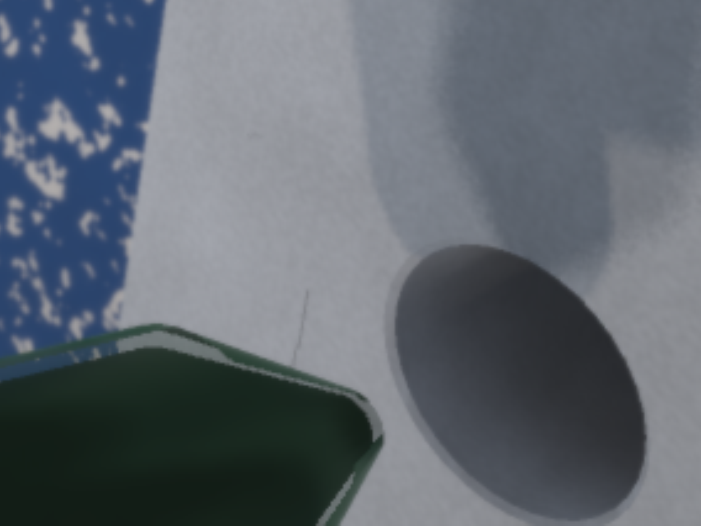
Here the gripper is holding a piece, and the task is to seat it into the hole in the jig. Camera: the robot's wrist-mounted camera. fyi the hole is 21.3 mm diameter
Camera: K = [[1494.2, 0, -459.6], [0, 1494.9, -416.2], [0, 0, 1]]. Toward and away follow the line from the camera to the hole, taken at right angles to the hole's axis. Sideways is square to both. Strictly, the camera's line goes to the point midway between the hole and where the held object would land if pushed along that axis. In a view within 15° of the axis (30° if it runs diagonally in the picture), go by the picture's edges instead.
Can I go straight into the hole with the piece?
Yes. It's lined up and straight, so slide it straight in.
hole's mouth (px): (506, 379)
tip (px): (355, 422)
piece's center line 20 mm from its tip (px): (176, 474)
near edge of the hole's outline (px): (612, 347)
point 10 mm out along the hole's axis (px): (430, 401)
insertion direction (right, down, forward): [0.91, 0.04, 0.42]
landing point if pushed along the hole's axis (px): (501, 378)
